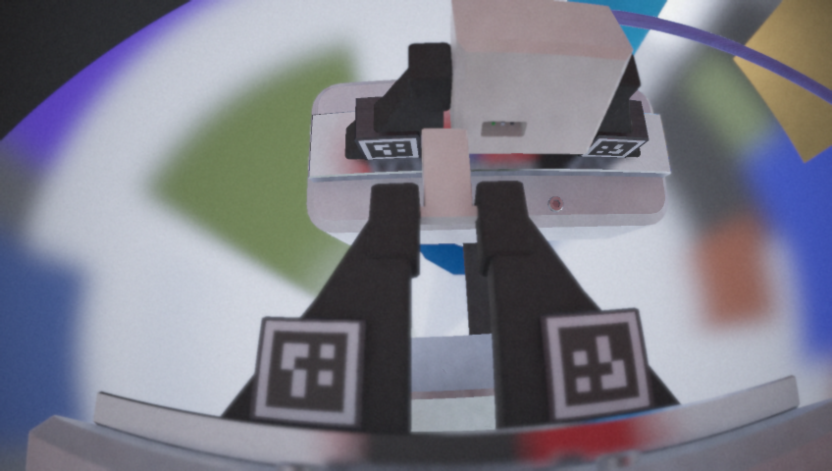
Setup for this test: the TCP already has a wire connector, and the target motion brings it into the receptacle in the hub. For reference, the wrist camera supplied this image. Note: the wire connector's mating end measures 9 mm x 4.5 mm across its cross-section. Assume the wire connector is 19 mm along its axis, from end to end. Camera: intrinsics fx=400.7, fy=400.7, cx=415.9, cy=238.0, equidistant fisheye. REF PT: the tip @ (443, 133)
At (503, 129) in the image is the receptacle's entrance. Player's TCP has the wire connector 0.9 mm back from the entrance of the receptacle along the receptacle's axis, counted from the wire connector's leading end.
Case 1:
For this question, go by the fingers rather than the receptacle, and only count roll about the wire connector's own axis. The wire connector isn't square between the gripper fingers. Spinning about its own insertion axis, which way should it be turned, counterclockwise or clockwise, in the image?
counterclockwise

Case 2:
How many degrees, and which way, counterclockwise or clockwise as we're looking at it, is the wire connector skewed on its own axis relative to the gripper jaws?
4 degrees clockwise

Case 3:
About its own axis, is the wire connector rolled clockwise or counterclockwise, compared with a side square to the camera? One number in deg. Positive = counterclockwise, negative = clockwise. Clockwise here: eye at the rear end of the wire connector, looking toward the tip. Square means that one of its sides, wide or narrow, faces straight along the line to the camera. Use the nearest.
-6

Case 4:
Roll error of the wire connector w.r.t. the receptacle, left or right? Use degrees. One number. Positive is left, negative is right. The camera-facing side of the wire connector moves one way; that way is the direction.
-4

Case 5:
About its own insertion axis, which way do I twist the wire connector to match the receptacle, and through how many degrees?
Counterclockwise, through 4 degrees.

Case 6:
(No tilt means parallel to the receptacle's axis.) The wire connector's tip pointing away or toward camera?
toward

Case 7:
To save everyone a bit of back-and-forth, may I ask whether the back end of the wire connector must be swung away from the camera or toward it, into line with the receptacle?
Toward
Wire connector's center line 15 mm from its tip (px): (447, 202)
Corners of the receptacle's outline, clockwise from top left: (482, 121), (527, 121), (523, 136), (480, 136)
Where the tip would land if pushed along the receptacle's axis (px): (443, 130)
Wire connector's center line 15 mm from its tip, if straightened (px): (447, 196)
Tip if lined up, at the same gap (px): (504, 132)
